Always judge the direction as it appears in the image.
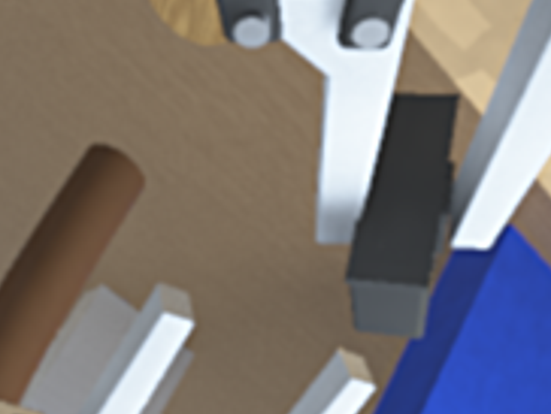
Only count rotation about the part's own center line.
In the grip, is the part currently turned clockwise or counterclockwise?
clockwise
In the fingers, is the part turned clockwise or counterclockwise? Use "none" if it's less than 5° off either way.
clockwise
